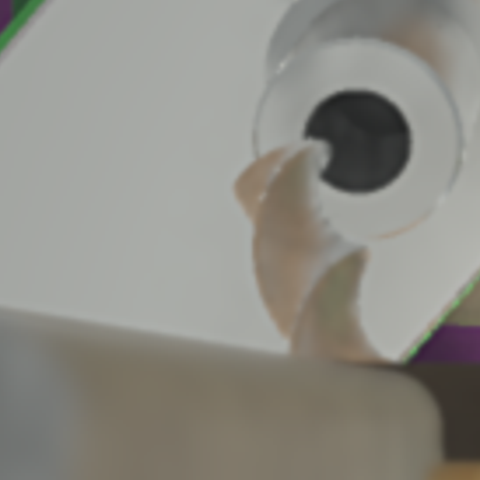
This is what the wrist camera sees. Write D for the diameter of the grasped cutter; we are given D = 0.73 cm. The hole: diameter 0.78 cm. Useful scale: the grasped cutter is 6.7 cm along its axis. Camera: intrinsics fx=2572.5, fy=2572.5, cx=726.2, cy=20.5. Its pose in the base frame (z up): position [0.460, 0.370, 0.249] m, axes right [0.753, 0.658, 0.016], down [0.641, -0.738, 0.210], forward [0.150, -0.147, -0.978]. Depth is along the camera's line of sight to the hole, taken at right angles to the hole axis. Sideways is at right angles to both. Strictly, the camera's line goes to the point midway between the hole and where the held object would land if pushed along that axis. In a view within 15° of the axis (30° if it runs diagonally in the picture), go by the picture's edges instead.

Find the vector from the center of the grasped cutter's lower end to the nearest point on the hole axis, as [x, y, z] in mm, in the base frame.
[3.2, 2.4, 0.0]
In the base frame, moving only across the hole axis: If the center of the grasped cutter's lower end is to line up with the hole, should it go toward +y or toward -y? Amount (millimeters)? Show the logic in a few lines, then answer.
Move to the right ≈ 3.7 mm, along [0.98, 0.22, 0.00]
Move further from the camera ≈ -1.7 mm, along [0.22, -0.98, 0.00]
y: 3.7 × 0.22 + -1.7 × -0.98 = 2.5 mm
So: +y, 2.5 mm
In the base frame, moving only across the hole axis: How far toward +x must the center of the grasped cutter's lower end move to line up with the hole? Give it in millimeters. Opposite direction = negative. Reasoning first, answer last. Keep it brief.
Move to the right ≈ 3.7 mm, along [0.98, 0.22, 0.00]
Move further from the camera ≈ -1.7 mm, along [0.22, -0.98, 0.00]
x: 3.7 × 0.98 + -1.7 × 0.22 = 3.3 mm
So: 3.3
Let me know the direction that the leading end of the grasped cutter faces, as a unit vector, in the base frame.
[-0.27, -0.09, -0.96]
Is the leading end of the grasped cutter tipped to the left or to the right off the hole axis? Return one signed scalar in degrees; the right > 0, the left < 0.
-16
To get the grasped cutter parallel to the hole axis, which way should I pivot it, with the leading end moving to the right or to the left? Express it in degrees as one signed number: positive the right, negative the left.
16
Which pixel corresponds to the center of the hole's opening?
x=357, y=141
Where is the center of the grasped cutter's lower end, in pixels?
x=282, y=170
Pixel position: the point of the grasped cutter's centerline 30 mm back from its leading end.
x=343, y=358
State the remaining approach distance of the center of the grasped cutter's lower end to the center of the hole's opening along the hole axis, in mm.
8.5 mm
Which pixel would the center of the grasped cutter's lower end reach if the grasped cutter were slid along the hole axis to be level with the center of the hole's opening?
x=300, y=138
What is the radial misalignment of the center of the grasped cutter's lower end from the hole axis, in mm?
4.0 mm
